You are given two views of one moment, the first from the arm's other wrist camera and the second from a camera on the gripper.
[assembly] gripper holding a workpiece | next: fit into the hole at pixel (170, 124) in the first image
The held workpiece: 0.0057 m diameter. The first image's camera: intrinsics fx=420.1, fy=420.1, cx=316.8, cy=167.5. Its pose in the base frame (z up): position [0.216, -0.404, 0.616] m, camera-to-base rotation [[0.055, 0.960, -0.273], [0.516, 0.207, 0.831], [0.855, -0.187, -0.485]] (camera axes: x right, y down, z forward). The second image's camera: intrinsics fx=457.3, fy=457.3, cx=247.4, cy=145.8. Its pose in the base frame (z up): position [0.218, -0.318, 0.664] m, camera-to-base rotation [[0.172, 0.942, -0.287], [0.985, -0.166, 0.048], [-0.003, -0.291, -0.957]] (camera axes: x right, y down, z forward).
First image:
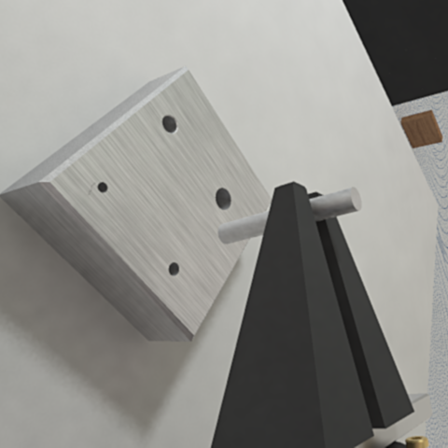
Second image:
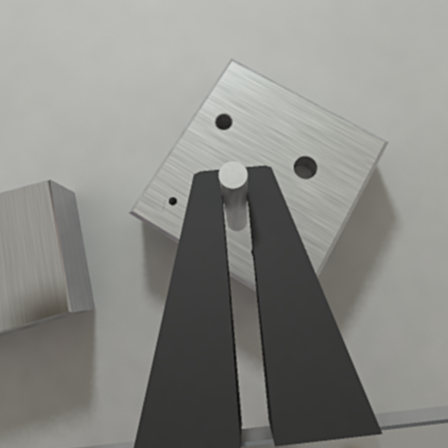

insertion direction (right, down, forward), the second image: [0.00, 0.29, 0.96]
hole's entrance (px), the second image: (223, 121)
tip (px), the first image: (225, 233)
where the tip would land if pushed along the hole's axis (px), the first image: (162, 243)
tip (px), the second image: (237, 221)
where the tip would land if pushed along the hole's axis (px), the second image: (239, 231)
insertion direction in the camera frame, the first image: [-0.85, 0.19, 0.48]

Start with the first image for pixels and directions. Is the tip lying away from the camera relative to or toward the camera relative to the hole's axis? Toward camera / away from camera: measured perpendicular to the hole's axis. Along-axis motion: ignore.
toward

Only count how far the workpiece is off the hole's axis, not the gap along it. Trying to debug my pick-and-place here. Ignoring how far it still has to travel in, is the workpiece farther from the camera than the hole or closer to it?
Closer
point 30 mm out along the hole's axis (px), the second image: (218, 86)
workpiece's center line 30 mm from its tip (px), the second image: (234, 189)

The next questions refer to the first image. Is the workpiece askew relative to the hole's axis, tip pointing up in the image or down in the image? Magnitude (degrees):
down, 5 degrees

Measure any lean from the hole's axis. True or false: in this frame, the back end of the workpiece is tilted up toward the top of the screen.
True
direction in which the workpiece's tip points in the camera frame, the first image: [-0.86, 0.27, 0.44]

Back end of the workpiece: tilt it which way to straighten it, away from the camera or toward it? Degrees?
Toward the camera, 3°

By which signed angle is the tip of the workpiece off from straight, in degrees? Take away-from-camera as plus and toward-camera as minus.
-3°

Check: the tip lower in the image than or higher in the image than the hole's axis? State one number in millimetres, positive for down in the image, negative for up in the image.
+35.7

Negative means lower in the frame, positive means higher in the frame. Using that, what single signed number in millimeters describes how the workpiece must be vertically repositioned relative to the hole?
+35.7 mm
